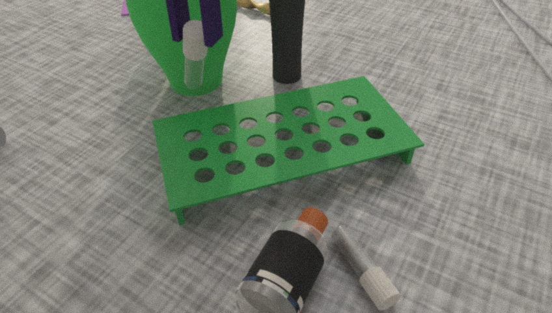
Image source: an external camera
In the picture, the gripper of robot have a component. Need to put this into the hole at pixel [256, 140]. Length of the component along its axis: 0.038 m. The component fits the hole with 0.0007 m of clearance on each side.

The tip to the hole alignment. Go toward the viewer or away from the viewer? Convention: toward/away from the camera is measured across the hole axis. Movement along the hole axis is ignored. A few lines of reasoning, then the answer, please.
Tip at [193, 82], hole at [256, 140]
Gap along the axis ≈ 29.5 mm
Pushed straight in, it lands at [201, 128]
Its miss has a component of 18.4 px away from the viewer
Scale that way ≈ 1.22 px/mm
Offset = 18.4 / 1.22 = 15.1 mm
So: toward
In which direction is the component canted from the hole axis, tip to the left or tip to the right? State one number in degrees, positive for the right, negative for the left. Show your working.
Tip at [193, 82]
30 mm back along its center line: [195, 43]
If it were straight, that would be at [183, 25]
The difference has a component of 11.1 px to the right
At about 2.31 px/mm, that's 11.1 / 2.31 = 4.8 mm
Its tail end leans asin(4.8 / 30) = 9° that way, so its tip points to the left
So: -9
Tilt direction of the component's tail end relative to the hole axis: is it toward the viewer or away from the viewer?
toward
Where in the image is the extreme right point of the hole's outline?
[265, 139]
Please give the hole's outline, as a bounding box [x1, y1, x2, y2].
[246, 134, 265, 147]
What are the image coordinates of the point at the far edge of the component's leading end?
[193, 76]
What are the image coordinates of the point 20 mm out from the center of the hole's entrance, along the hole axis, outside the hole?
[254, 110]
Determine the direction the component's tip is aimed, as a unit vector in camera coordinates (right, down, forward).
[-0.21, 0.42, 0.89]
